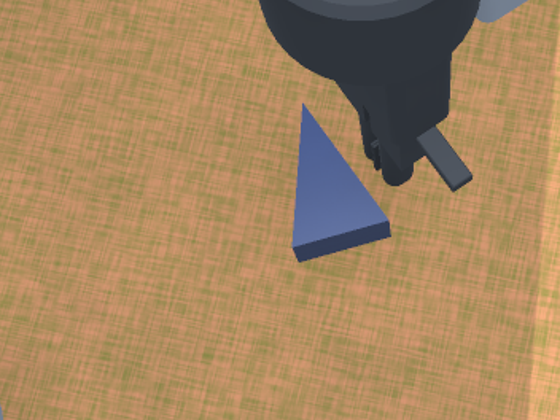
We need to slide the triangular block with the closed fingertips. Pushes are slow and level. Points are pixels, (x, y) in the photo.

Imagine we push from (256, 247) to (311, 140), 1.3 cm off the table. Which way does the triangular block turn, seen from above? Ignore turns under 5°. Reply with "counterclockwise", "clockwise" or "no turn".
clockwise
